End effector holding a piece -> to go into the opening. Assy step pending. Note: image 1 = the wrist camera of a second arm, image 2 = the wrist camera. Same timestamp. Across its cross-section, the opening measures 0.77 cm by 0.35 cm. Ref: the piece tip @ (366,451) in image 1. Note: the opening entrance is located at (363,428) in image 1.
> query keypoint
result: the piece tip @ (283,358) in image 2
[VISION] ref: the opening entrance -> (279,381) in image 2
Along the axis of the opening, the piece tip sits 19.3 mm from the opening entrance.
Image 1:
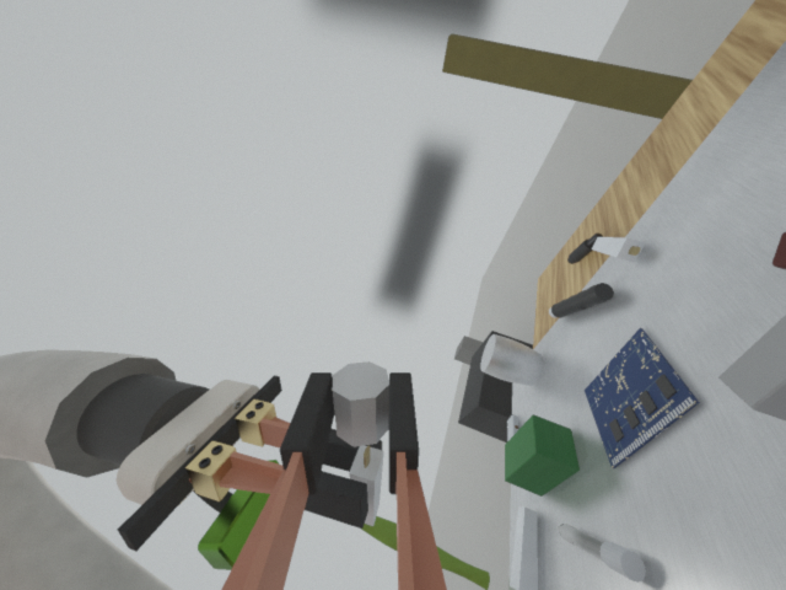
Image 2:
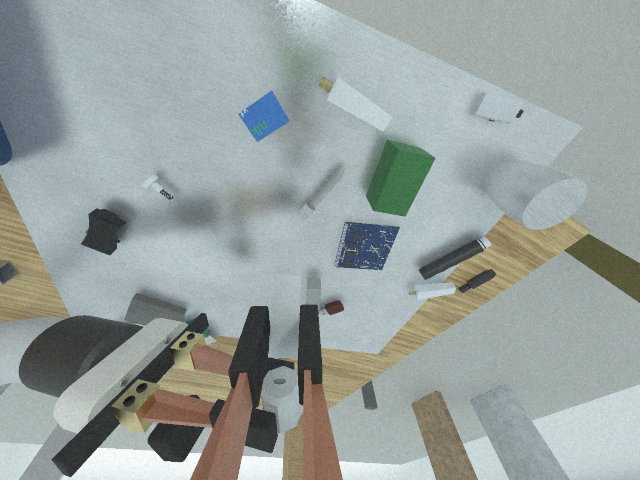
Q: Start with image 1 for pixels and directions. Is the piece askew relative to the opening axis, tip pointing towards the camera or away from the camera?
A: towards

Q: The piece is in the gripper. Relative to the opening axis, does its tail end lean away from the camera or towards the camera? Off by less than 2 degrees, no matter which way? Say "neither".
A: away

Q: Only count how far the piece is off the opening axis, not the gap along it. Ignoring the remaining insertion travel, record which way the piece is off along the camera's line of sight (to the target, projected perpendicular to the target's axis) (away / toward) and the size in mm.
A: Away, 3 mm

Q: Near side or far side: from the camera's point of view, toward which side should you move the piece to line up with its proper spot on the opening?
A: Near side

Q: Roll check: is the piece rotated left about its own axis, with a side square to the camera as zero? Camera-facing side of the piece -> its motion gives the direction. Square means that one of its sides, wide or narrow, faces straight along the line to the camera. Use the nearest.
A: yes

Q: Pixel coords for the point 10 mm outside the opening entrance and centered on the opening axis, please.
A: (364,443)

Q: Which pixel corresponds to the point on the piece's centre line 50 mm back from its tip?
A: (368,504)

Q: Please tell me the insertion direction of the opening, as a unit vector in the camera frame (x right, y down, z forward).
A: [0.00, -0.92, -0.38]

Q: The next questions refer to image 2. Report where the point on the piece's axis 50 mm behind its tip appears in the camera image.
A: (287,286)

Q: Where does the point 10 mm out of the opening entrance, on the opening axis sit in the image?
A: (278,369)

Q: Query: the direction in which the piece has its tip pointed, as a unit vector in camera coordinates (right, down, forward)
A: [-0.10, 0.90, 0.42]

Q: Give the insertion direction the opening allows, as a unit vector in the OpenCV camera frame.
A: [0.00, 0.92, 0.38]

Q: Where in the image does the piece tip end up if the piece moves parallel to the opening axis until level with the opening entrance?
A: (285,381)

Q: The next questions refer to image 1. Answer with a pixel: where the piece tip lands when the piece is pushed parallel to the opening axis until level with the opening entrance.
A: (365,421)
